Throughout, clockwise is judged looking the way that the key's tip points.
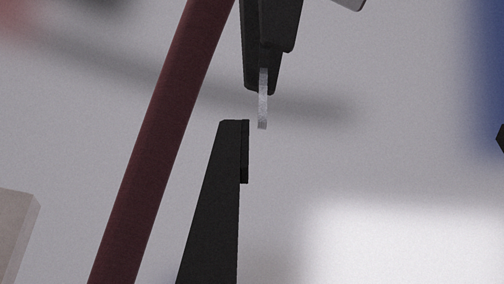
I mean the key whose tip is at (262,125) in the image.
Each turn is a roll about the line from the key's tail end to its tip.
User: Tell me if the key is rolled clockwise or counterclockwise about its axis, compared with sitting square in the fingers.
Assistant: clockwise
